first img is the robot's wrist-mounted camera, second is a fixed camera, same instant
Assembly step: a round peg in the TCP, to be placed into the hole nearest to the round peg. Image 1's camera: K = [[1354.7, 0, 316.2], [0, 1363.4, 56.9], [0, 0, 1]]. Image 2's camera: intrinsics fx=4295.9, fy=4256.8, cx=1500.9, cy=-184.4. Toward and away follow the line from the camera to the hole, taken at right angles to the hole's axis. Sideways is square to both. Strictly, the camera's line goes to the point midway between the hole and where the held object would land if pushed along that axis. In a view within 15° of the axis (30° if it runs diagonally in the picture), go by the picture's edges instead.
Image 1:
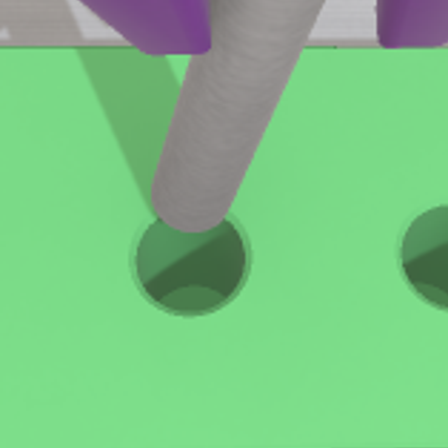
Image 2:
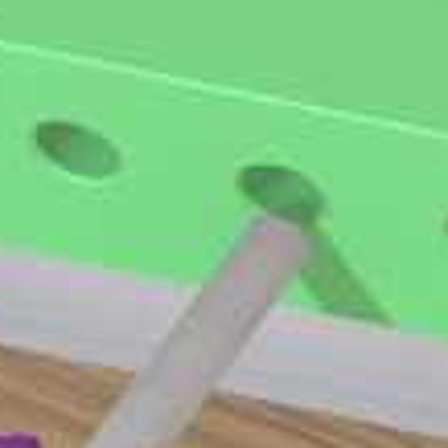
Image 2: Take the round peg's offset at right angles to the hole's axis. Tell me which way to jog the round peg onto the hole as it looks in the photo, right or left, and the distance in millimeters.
Left, 1.9 millimeters
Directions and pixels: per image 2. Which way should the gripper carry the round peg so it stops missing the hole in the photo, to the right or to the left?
It should carry it to the left.
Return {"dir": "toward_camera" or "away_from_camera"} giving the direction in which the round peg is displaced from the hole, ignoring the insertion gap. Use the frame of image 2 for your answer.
{"dir": "away_from_camera"}
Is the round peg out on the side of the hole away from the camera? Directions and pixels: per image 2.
Yes
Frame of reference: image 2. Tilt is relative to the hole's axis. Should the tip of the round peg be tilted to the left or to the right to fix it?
The tip should be tilted to the left.
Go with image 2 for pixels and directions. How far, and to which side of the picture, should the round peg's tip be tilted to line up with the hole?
8° to the left
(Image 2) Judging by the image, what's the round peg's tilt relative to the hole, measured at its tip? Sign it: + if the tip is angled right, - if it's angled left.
8°
